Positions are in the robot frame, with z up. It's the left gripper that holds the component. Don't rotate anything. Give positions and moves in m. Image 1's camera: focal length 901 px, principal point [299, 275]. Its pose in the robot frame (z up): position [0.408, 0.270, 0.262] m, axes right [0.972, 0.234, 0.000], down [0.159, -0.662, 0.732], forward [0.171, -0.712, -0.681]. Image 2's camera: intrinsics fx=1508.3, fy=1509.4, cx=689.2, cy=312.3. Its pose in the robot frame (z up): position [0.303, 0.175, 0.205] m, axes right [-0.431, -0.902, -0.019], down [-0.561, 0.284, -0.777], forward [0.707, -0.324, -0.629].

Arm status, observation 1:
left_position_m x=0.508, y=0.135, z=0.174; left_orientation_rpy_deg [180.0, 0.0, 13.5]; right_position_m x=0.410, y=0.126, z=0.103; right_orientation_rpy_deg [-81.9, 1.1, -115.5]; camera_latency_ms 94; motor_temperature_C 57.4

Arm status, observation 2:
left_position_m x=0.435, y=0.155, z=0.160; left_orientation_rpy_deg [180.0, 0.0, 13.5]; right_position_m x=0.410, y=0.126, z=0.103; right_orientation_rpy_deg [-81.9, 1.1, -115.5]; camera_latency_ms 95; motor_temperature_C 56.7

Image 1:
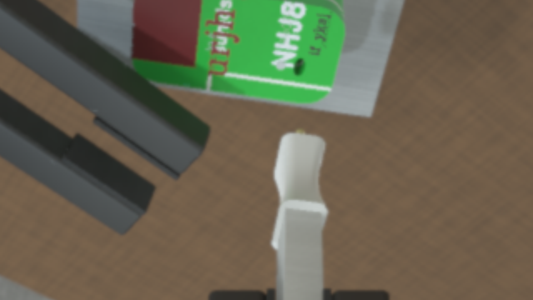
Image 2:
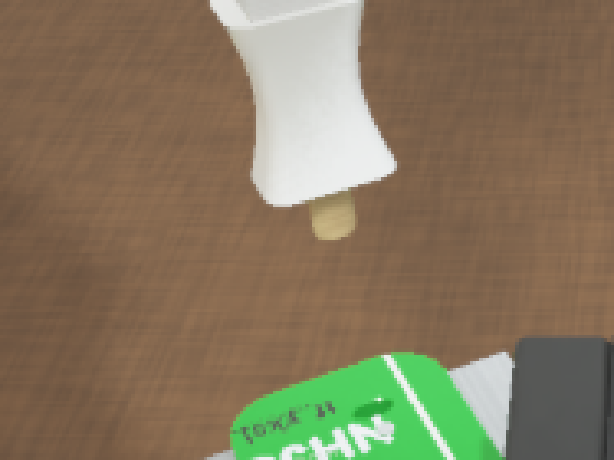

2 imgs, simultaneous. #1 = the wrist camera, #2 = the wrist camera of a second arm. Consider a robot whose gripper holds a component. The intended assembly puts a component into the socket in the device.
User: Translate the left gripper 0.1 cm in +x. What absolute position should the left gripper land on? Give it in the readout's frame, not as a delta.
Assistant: x=0.436, y=0.155, z=0.160

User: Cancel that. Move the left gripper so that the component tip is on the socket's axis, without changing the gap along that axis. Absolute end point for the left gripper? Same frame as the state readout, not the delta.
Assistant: x=0.435, y=0.155, z=0.160

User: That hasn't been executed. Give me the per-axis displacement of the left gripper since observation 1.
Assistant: x=-0.073, y=0.020, z=-0.014

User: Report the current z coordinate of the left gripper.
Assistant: 0.160
